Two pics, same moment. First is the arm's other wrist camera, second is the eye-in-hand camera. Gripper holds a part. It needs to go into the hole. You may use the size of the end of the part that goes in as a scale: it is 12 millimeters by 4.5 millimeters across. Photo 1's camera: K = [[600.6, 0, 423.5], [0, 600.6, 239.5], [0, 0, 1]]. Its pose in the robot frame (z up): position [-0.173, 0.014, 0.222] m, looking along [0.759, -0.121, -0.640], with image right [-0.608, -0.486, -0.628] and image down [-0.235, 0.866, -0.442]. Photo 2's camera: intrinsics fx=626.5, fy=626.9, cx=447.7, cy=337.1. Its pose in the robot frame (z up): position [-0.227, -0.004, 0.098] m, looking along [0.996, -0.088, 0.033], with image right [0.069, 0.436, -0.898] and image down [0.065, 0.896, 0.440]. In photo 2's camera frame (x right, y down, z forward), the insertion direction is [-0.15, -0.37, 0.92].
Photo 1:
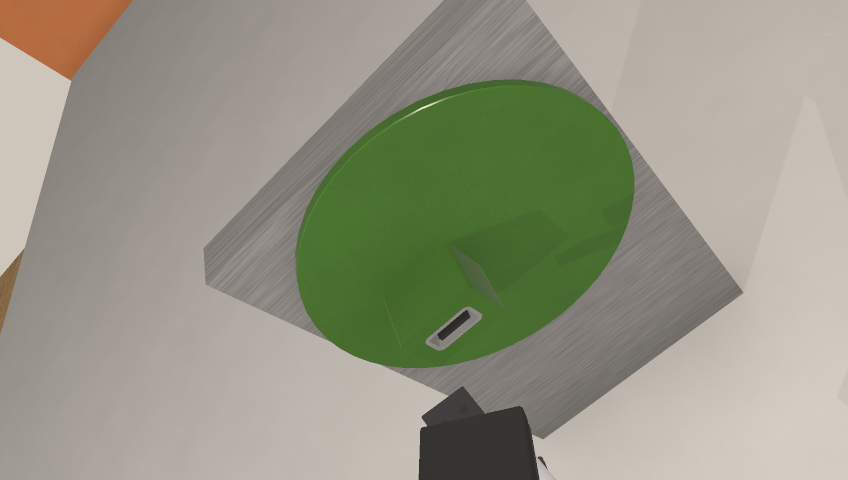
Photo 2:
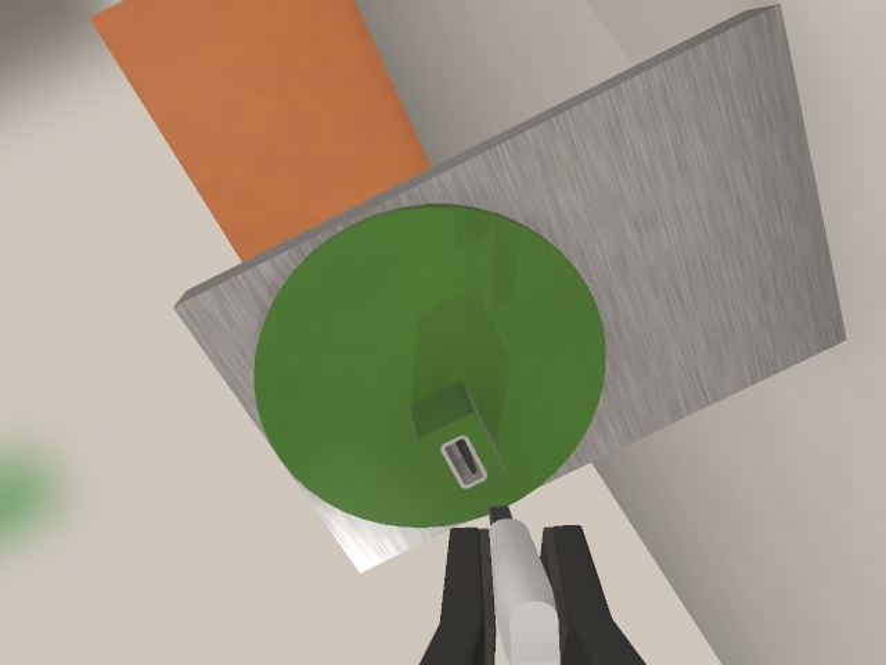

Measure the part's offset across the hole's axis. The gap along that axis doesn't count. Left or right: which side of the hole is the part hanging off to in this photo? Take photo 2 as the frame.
right
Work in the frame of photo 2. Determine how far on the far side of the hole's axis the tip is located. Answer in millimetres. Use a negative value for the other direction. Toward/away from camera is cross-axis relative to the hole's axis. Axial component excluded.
11
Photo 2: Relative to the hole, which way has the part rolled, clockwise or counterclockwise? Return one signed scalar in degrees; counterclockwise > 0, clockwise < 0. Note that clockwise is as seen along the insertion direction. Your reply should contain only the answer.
-22
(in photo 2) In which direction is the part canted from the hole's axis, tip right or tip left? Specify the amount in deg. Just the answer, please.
right, 1 deg
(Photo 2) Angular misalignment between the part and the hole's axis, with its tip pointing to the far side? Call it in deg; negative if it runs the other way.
14
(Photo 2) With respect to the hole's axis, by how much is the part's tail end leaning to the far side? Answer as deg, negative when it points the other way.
-14
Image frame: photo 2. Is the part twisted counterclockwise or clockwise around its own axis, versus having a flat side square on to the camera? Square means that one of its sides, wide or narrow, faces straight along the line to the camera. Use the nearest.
clockwise
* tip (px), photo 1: (444, 405)
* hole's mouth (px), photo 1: (453, 329)
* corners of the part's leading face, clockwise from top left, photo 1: (420, 416), (462, 385), (468, 395), (427, 425)
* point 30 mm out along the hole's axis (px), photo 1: (502, 433)
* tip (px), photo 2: (499, 530)
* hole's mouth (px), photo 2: (464, 462)
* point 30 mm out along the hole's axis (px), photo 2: (489, 544)
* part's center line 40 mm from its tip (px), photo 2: (534, 640)
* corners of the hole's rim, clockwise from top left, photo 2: (443, 447), (463, 438), (484, 476), (465, 485)
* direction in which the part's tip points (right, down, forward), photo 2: [-0.06, -0.16, 0.98]
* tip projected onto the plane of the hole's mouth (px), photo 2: (486, 491)
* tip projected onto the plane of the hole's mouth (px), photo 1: (425, 357)
